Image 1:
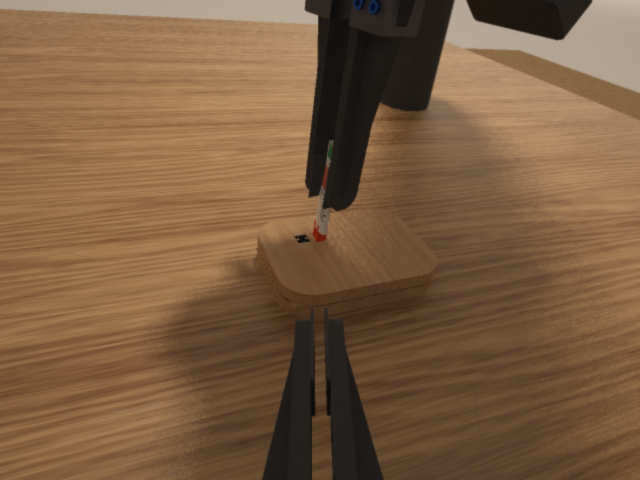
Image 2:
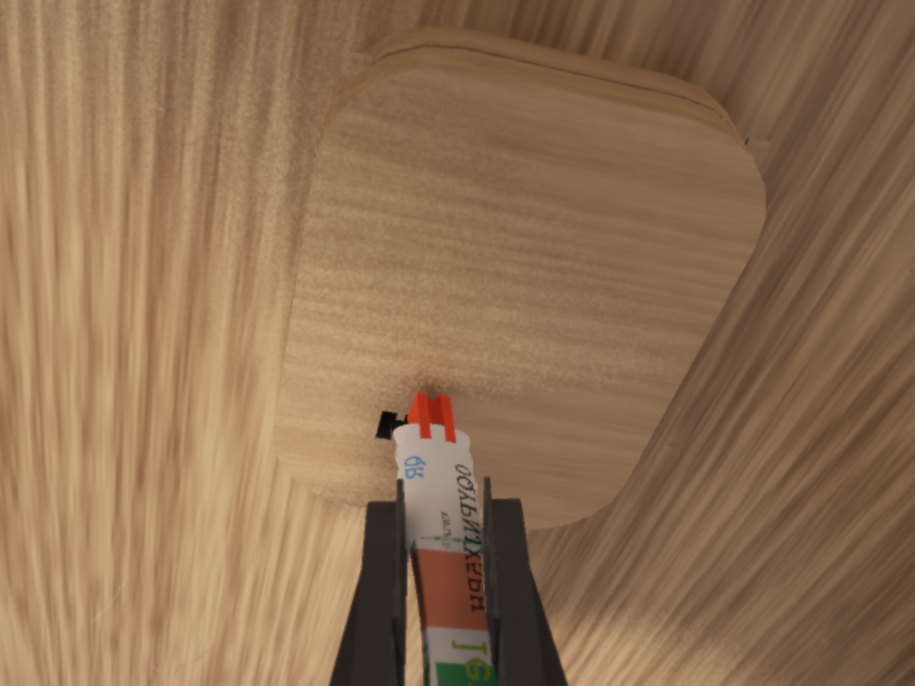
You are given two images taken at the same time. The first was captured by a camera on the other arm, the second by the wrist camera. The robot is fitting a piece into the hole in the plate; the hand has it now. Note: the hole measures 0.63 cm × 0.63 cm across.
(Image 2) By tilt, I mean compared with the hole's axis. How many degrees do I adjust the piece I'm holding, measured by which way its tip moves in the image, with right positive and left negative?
5.1°
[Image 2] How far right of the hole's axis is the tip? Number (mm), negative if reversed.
4.8
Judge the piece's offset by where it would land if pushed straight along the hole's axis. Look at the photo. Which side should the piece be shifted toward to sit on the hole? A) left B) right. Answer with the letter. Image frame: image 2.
A
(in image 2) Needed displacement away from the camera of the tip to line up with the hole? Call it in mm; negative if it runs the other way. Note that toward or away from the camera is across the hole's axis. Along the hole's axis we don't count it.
6.9
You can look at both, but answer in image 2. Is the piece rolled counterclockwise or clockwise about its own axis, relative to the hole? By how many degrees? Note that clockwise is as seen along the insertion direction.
clockwise, 3.7°
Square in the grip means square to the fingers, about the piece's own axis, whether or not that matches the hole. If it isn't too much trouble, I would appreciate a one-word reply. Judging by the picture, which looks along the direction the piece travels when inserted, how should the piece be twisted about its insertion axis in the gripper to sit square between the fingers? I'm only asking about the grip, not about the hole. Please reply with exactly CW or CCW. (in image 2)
CCW
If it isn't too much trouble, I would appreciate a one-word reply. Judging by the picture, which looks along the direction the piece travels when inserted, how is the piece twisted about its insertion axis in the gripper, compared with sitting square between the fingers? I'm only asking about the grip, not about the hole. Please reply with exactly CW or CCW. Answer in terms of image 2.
CW
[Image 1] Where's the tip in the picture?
[318, 238]
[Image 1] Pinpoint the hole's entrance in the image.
[302, 238]
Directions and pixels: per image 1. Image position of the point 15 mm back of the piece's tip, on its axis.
[323, 215]
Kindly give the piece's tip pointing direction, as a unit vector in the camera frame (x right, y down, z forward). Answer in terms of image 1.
[-0.14, 0.76, 0.63]
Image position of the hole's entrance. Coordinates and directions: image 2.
[398, 427]
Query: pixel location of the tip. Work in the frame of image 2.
[428, 403]
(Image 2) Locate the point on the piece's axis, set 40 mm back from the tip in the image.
[454, 627]
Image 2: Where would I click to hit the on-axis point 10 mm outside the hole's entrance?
[396, 472]
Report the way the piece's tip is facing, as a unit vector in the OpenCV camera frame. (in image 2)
[-0.10, -0.65, 0.75]
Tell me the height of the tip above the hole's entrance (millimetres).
1.2 mm
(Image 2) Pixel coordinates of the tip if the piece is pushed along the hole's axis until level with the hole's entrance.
[428, 398]
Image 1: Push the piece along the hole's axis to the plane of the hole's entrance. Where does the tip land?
[318, 240]
